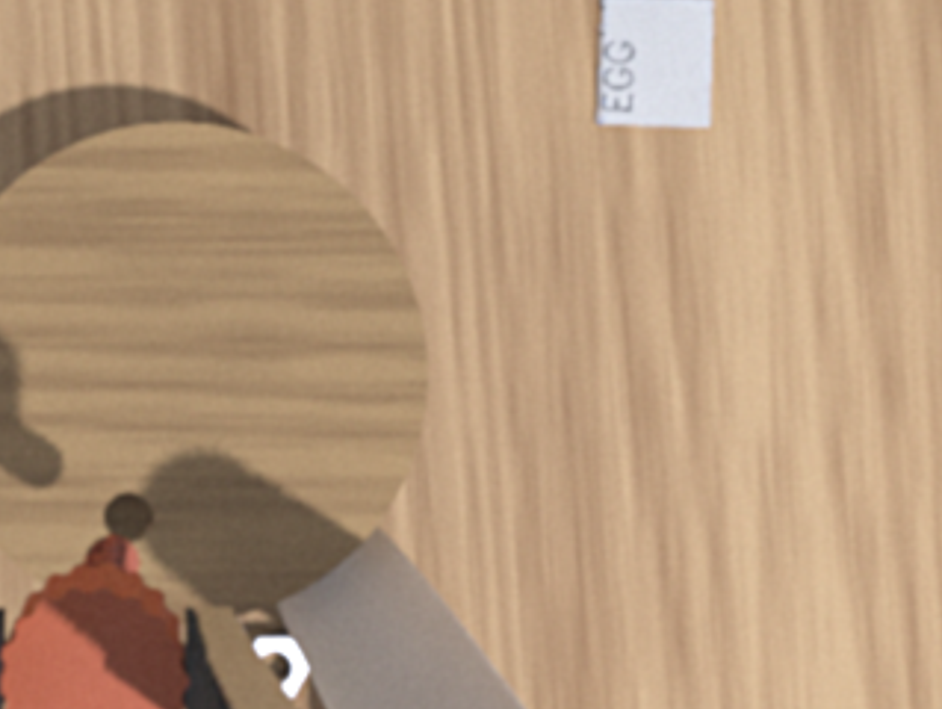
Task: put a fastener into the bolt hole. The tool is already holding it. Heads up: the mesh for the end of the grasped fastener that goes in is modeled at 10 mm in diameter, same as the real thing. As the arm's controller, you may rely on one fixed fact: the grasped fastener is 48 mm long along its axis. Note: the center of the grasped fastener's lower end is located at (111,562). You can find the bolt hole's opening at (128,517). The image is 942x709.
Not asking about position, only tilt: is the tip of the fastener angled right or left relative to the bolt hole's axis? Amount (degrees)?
right, 2 degrees
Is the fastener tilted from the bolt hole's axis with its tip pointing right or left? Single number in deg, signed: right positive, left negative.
2
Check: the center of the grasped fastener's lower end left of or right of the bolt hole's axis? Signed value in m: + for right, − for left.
-0.0031
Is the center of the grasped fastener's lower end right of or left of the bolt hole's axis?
left
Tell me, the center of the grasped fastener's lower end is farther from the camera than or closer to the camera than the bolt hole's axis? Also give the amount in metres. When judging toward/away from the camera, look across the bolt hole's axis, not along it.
closer, 0.0009 m
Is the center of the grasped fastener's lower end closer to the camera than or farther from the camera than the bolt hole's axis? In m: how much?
closer, 0.0009 m
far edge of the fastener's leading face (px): (111,590)
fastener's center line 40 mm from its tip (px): (97,655)
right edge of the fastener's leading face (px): (139,562)
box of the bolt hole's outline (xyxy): [103, 492, 153, 542]
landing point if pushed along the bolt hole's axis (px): (112,513)
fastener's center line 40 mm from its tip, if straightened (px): (109,659)
